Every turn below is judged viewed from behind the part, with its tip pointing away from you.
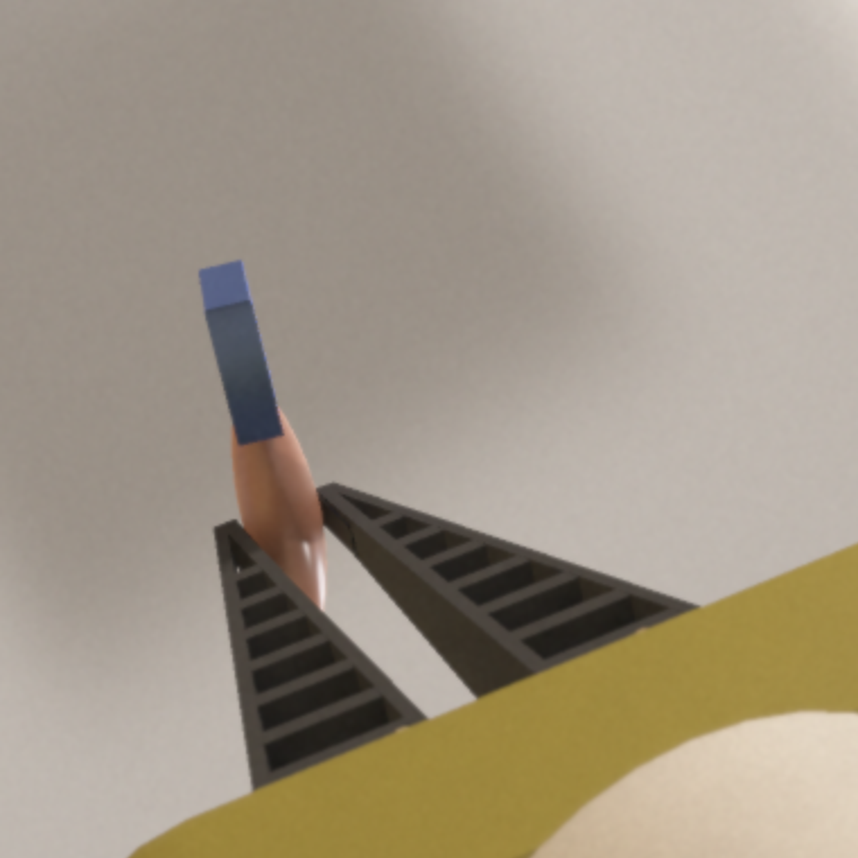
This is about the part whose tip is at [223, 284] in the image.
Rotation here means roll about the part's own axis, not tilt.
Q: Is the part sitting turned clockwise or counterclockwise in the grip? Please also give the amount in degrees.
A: 15.9 deg counterclockwise
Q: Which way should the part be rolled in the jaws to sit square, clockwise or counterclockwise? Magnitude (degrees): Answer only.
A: 15.9 deg clockwise
